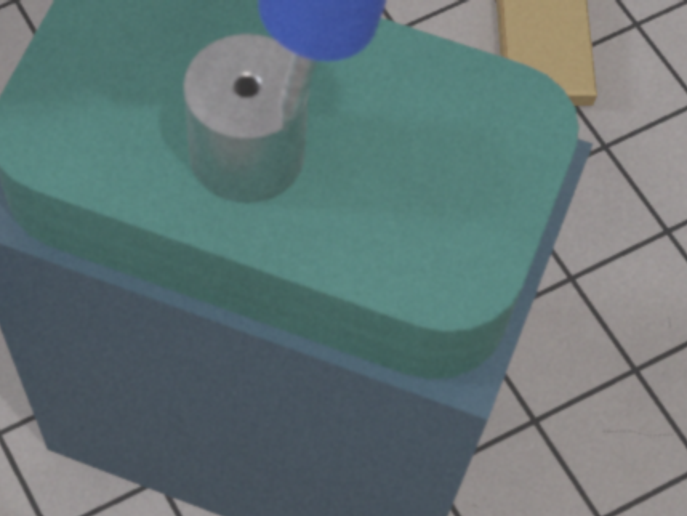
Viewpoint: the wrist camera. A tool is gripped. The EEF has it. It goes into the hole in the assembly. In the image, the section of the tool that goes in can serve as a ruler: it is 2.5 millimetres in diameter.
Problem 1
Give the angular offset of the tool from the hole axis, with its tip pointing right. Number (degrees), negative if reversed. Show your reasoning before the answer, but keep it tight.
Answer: Tip at (284, 129)
10 mm back along its center line: (302, 64)
If it were straight, that would be at (286, 62)
The difference has a component of 16.4 px right
At about 10.38 px/mm, that's 16.4 / 10.38 = 1.6 mm
Its top leans asin(1.6 / 10) = 9° that way, so its tip points left
Answer: -9

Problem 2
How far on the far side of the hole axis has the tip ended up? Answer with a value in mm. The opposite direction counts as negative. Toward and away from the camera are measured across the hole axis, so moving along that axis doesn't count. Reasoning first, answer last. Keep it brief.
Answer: Tip at (284, 129), hole at (246, 85)
Gap along the axis ≈ 2.5 mm
Pushed straight in, it lands at (283, 144)
Its miss has a component of 58.9 px closer to the camera
Scale that way ≈ 7.84 px/mm
Offset = 58.9 / 7.84 = 7.5 mm
Answer: -7.5

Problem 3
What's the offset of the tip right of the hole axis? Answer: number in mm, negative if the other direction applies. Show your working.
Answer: Tip at (284, 129), hole at (246, 85)
Gap along the axis ≈ 2.5 mm
Pushed straight in, it lands at (283, 144)
Its miss has a component of 37.7 px right
Scale that way ≈ 9.37 px/mm
Offset = 37.7 / 9.37 = 4.0 mm
Answer: 4.0

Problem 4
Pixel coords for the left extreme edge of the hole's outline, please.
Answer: (233, 85)

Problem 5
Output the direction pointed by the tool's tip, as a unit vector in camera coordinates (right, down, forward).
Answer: [-0.15, 0.29, 0.94]
